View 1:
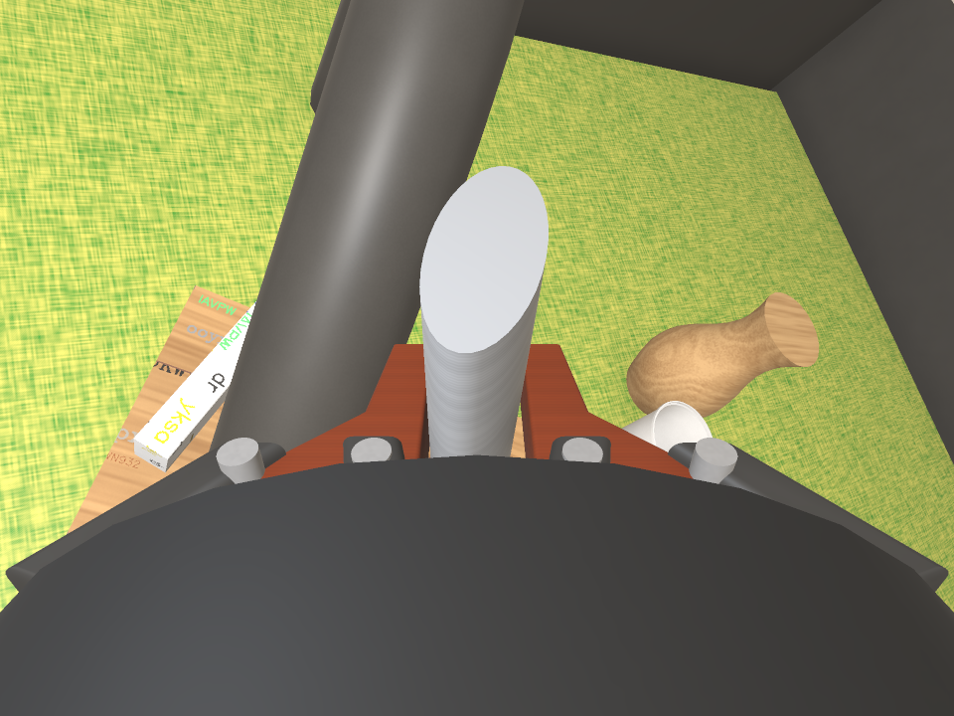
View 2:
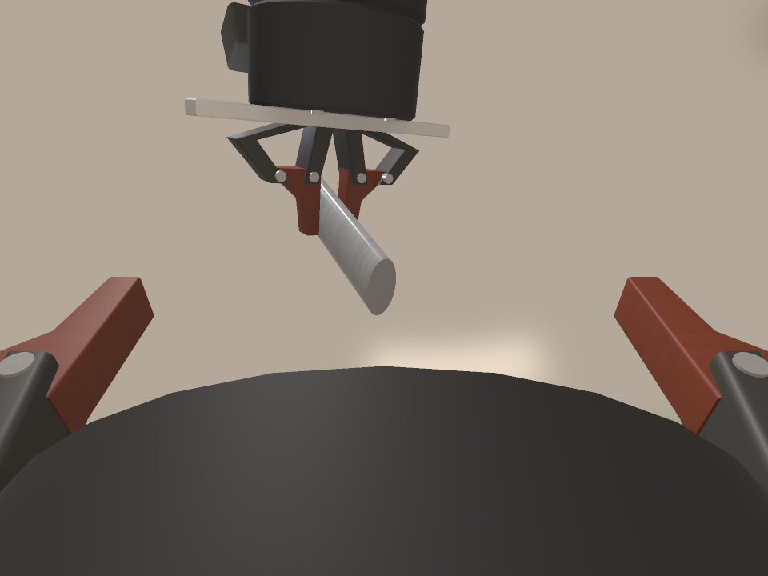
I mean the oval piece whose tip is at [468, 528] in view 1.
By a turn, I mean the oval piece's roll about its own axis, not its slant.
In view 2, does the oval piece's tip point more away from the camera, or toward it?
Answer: Toward
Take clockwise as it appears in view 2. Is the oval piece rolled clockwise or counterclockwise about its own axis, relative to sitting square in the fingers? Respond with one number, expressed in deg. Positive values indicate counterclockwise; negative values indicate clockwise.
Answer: 11
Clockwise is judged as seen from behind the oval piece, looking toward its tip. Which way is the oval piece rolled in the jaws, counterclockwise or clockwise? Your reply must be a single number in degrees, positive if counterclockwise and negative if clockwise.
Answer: -11
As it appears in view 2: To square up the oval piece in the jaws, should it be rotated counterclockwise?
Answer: No
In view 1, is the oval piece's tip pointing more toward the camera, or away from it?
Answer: Away
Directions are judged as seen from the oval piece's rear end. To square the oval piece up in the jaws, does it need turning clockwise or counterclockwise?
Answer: Counterclockwise
